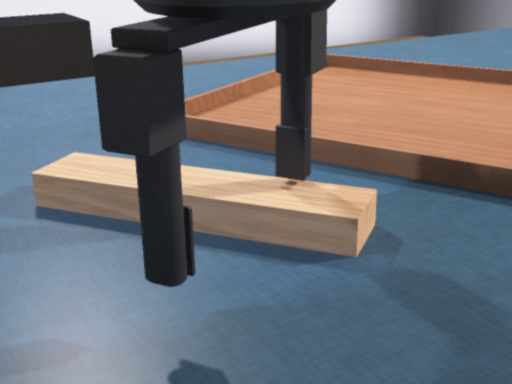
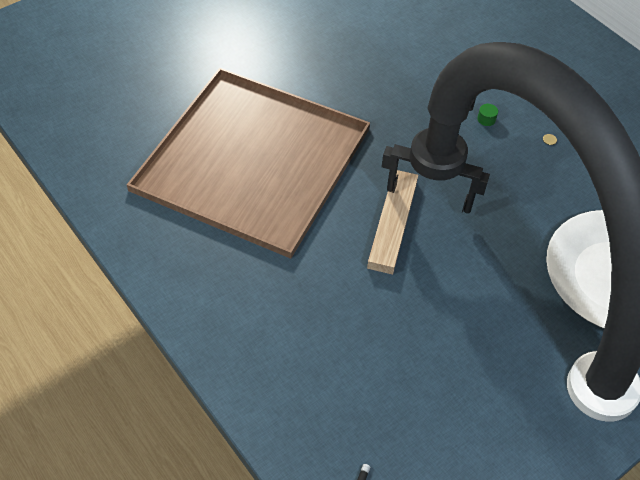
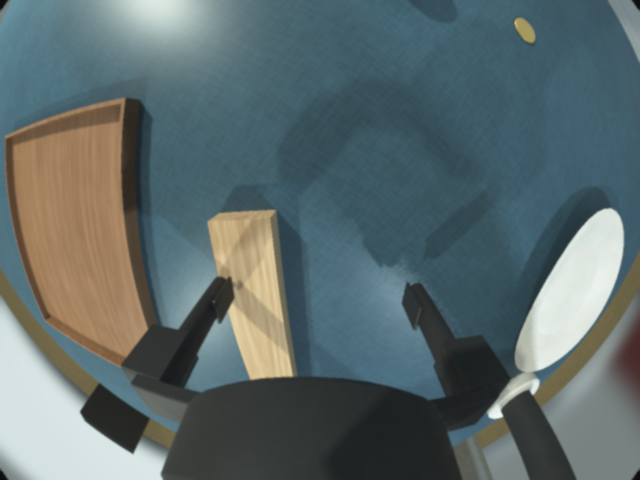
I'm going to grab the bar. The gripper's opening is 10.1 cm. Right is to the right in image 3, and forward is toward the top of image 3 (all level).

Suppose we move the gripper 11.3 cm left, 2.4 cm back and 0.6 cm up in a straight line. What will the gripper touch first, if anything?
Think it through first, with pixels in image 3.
Path of the gripper's tip: (318, 292) to (159, 316)
Height above the table: 2.2 cm to 2.7 cm
Nothing is in the way.
Answer: Nothing
